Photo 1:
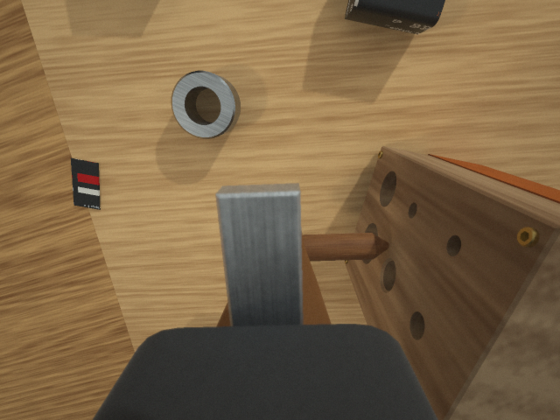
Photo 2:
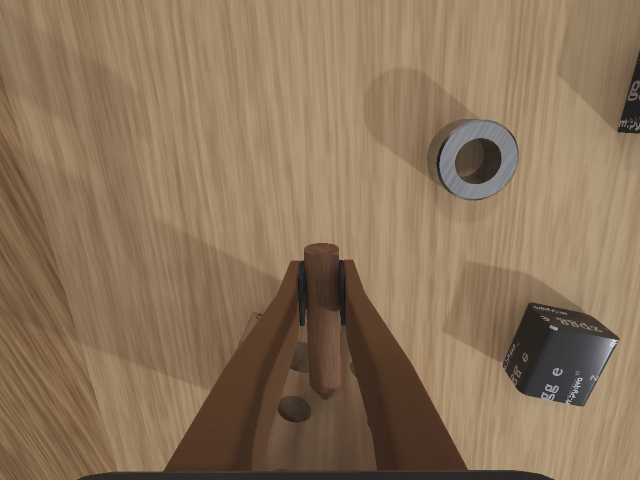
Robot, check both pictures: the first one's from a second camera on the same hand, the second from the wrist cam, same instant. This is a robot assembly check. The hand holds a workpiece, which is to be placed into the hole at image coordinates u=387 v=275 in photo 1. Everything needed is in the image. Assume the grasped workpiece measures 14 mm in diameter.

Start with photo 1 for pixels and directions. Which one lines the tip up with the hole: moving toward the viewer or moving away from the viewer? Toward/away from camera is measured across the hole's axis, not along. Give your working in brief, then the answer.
Photo 1: tip at [388, 245], hole at [387, 275]
Photo 2: tip at [325, 397], hole at [294, 406]
Let g be the gap along the axis, d the offset away from photo 1's camera, and s the offset downward in photo 1
s ≈ -15.2 mm
In photo 1 it looks 1.6 mm out along the axis: 0.91 g + 0.41 d + 0.02 s = 1.6
In photo 2 it looks 12.6 mm across the axis (right is positive): -0.48 d - 0.87 s = 12.6
Solving: g = 1.5 mm, d = 1.3 mm
Answer: Toward
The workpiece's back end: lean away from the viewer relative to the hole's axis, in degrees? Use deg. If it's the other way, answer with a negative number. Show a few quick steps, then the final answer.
If it were straight, the workpiece would be seen about 66° from end-on
It's seen about 72° from end-on
Its back end leans 72 - 66 = 6° away from the viewer, so its tip points toward the viewer
Answer: +6
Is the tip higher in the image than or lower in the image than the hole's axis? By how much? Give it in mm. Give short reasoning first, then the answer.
Tip at [388, 245], hole at [387, 275]
Gap along the axis ≈ 1.5 mm
Pushed straight in, it lands at [390, 245]
Its miss has a component of 29.4 px toward the top of the picture
Scale that way ≈ 1.94 px/mm
Offset = 29.4 / 1.94 = 15.2 mm
Answer: Higher, 15.2 mm
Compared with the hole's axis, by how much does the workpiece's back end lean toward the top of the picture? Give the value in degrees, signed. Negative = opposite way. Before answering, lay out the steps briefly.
Tip at [388, 245]
30 mm back along its center line: [330, 247]
If it were straight, that would be at [332, 234]
The difference has a component of 12.5 px toward the bottom of the picture
At about 1.92 px/mm, that's 12.5 / 1.92 = 6.5 mm
Its back end leans asin(6.5 / 30) = 13° that way, so its tip points toward the top of the picture
Answer: -13
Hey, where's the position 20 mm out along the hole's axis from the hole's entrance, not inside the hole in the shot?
[349, 268]
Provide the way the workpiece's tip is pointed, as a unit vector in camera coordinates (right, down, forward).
[1.00, -0.03, -0.03]
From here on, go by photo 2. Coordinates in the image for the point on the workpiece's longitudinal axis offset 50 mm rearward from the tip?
[322, 298]
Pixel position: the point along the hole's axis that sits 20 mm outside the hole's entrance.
[303, 369]
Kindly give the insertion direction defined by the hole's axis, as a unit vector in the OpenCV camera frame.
[-0.21, 0.92, 0.32]
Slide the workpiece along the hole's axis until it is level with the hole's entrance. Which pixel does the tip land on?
[324, 399]
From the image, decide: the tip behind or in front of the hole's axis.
Behind
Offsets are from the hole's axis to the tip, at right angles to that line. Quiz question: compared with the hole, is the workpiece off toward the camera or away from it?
Away from it
